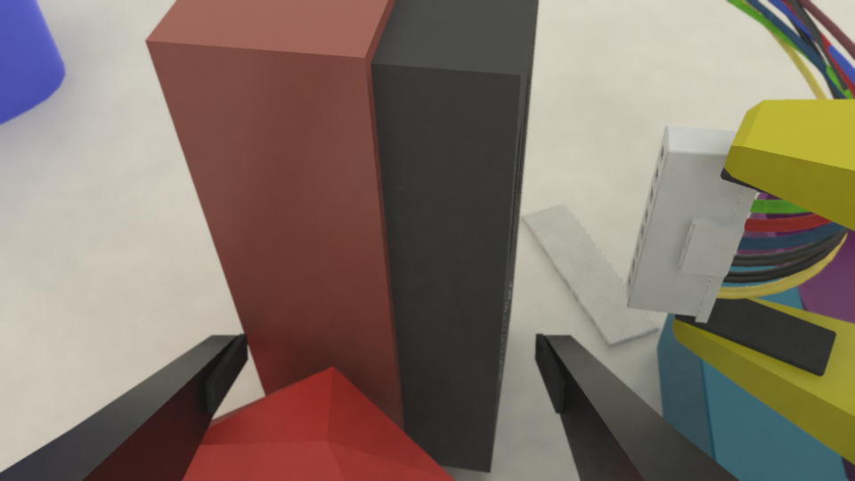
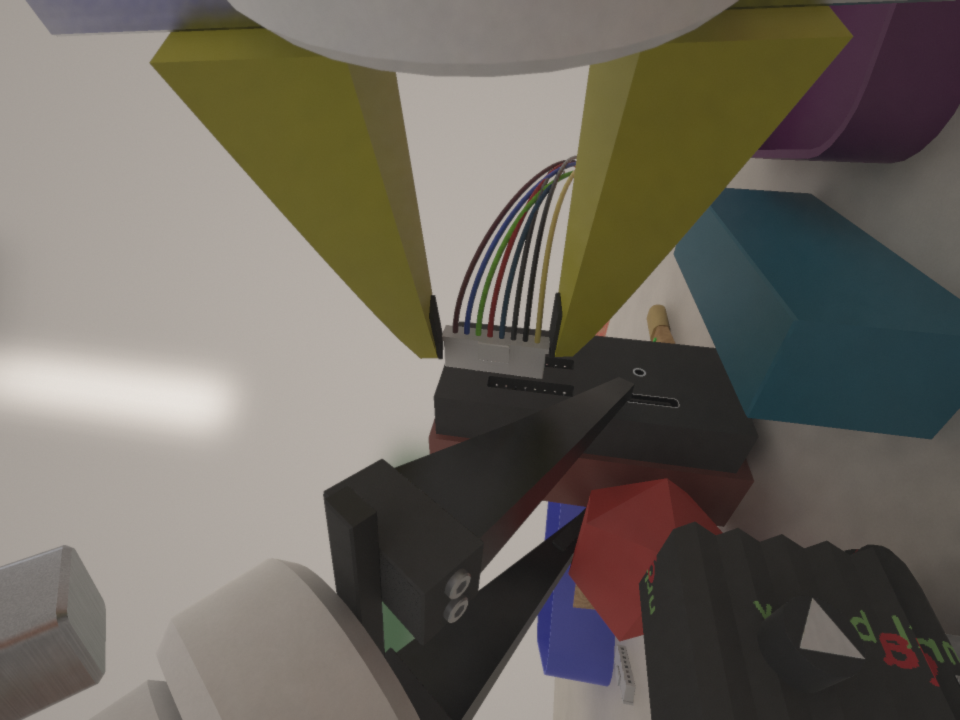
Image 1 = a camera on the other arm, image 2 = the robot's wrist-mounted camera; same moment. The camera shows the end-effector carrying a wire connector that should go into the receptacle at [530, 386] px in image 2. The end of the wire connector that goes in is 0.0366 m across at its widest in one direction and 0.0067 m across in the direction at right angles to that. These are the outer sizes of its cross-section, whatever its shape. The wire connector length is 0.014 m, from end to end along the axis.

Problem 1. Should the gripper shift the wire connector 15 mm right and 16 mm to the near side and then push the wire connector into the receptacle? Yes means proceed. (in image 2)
No. That move goes the wrong way. Shift the wire connector 15 mm right and 16 mm to the far side. Then slide it straight in.

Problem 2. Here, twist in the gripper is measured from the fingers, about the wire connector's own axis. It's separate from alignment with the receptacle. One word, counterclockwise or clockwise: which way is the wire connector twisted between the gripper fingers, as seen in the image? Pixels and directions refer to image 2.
clockwise

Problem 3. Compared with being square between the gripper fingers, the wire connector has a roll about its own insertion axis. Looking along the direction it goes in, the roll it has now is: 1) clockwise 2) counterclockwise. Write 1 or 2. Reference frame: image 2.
1

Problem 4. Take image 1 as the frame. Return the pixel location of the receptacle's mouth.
(514, 203)

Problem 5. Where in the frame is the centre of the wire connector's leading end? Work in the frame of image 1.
(644, 224)

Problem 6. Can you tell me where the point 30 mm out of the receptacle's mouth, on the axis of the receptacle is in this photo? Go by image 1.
(669, 219)

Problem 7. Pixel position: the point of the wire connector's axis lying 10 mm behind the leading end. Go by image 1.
(706, 230)

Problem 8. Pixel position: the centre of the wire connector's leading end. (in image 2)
(494, 367)

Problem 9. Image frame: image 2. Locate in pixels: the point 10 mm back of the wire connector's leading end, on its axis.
(495, 346)

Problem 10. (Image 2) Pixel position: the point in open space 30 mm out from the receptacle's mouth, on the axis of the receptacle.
(537, 329)

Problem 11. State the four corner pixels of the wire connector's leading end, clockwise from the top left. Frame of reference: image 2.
(448, 355), (543, 367), (542, 379), (444, 366)

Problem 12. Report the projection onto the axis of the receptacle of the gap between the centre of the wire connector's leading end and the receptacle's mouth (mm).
22 mm

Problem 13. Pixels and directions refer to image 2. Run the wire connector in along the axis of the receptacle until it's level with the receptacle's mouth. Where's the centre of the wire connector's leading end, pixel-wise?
(492, 409)

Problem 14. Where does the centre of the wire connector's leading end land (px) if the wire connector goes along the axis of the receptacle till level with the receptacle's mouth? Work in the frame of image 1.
(509, 210)

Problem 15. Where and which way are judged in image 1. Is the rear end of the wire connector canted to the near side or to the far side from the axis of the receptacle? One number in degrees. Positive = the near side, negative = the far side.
0.0
